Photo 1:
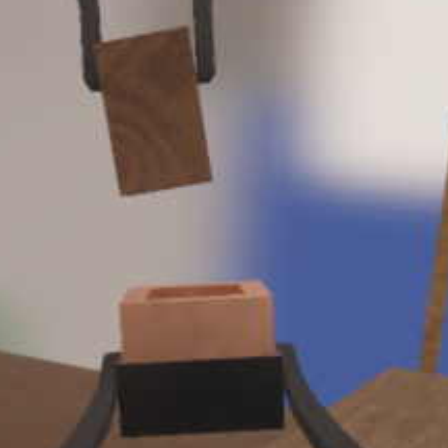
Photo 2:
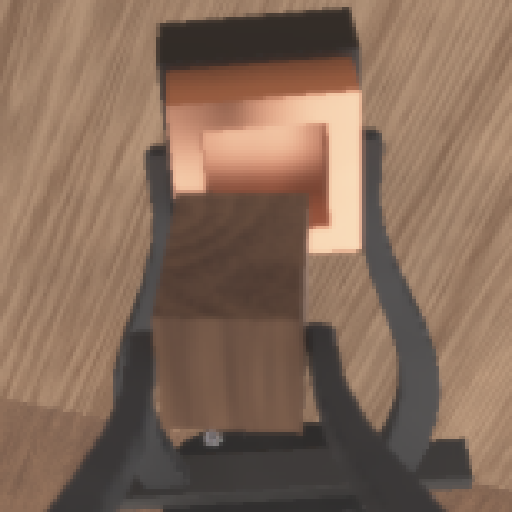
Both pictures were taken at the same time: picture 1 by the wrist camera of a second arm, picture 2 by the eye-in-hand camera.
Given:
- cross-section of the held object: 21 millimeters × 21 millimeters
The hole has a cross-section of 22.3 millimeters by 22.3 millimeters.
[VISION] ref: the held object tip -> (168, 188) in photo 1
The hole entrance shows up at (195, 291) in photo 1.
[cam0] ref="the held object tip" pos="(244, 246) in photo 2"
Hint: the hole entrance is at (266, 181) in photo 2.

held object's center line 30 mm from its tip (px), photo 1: (146, 56)
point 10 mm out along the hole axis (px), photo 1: (192, 248)
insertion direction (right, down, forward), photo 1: [0.06, 0.98, 0.18]
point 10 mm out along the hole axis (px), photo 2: (270, 212)
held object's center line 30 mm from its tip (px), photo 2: (230, 364)
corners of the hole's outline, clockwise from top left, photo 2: (200, 132), (328, 122), (330, 227), (209, 236)
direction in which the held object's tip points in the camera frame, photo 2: [0.11, -0.61, 0.79]
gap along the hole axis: 2.4 cm
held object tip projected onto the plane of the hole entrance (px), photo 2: (238, 167)
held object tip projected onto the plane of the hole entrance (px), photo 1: (174, 290)
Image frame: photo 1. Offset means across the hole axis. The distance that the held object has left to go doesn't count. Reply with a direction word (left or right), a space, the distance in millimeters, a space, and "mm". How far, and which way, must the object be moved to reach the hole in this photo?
right 5 mm
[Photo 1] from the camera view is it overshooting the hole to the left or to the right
to the left
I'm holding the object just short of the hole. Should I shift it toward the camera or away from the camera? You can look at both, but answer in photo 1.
I should shift it toward the camera.
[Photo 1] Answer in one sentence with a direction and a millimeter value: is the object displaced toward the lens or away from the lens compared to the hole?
It is displaced 3 mm away from the lens.
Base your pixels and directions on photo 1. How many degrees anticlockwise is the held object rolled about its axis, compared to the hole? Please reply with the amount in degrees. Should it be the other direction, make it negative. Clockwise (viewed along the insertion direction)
-1.8
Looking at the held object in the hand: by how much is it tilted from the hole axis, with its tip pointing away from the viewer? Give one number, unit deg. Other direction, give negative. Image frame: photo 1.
-1.0
